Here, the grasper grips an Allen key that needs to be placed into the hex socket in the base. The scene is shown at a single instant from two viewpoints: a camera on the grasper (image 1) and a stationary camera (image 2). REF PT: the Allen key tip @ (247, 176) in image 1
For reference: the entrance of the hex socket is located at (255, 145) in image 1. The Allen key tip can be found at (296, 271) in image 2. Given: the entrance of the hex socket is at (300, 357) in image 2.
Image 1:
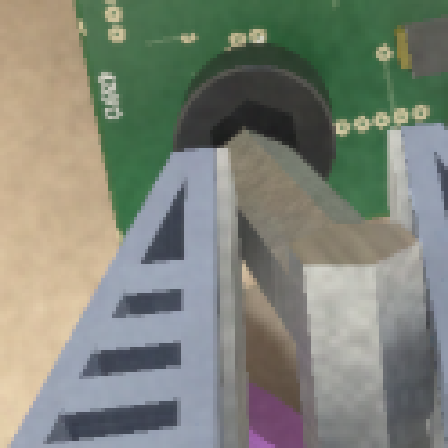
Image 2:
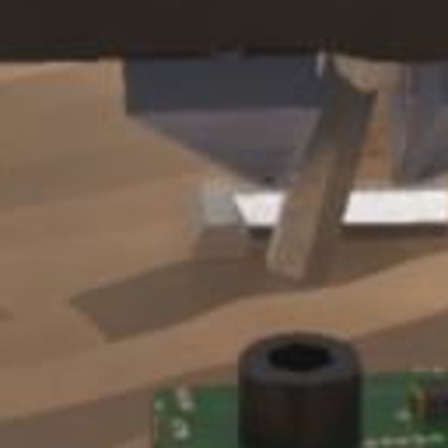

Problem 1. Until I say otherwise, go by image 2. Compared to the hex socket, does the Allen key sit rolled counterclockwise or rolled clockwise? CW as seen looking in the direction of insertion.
Clockwise
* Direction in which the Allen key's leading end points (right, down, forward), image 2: [-0.21, 0.91, 0.36]

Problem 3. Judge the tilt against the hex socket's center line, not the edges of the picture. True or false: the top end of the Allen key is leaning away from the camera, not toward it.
True

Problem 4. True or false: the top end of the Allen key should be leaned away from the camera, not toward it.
False
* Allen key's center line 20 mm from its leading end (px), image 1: (305, 246)
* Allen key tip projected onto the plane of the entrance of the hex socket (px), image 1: (250, 140)
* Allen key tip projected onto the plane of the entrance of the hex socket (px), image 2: (296, 356)

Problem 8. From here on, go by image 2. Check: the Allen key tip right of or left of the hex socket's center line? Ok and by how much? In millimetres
0.4 mm left

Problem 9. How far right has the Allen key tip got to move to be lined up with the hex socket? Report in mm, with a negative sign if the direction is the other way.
0.4
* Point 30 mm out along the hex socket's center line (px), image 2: (300, 134)

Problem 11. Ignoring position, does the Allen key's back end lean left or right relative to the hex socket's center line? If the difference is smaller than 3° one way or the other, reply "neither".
Right

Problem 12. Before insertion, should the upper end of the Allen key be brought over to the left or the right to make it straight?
left
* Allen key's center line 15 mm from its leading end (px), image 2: (325, 161)

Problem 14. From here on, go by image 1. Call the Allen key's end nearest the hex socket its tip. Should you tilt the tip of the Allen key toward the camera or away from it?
toward
